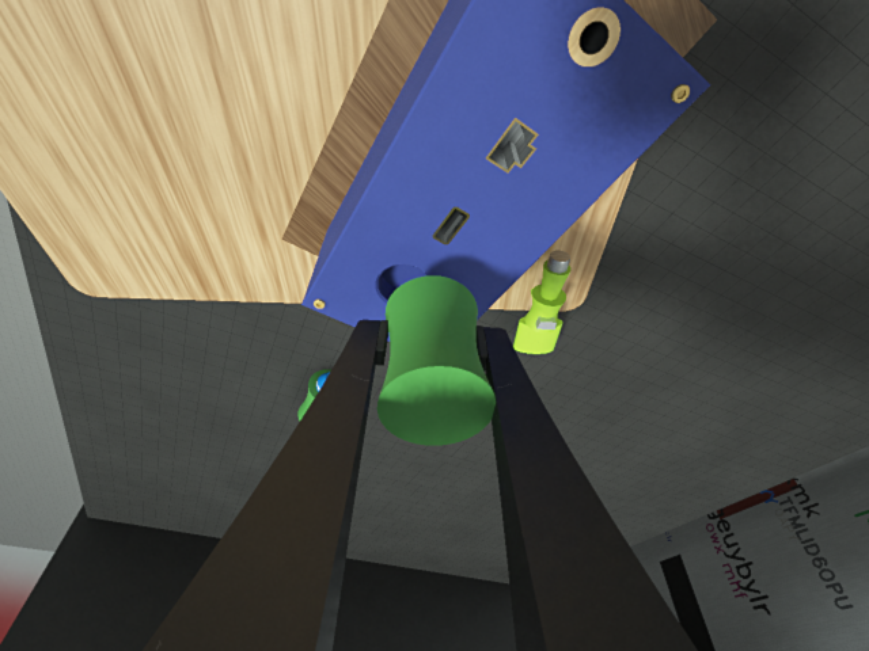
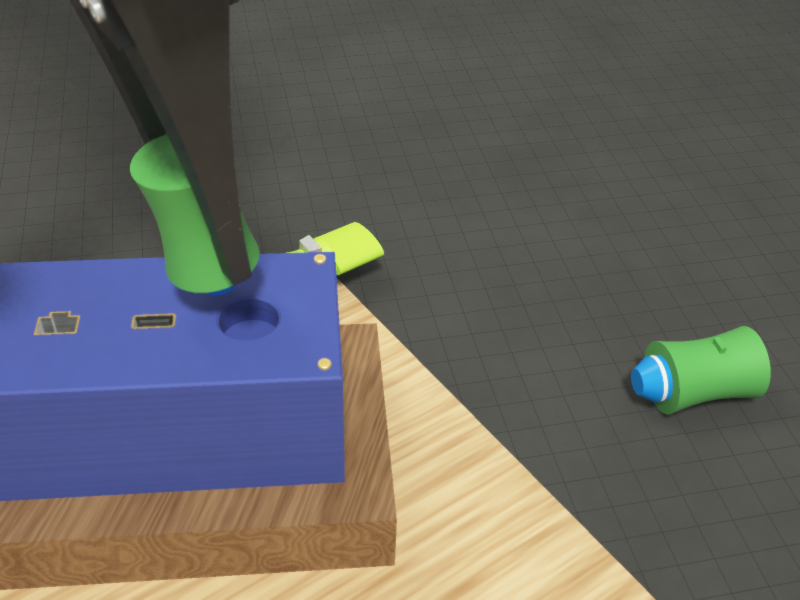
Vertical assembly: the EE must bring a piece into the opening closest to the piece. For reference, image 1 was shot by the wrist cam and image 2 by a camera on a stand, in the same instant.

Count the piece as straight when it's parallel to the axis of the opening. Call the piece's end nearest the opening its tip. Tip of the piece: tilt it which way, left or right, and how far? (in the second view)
7° to the left
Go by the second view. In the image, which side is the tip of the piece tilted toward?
Right
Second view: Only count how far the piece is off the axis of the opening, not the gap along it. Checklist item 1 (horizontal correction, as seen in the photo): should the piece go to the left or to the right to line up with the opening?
Right
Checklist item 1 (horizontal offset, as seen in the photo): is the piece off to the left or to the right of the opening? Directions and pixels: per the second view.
Left
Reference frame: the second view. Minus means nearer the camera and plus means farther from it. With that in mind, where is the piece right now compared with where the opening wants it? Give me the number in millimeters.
+7.2 mm
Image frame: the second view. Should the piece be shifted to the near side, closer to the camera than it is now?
Yes
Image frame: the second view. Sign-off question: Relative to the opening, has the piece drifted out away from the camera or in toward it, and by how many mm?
Out away from the camera, 7.2 mm
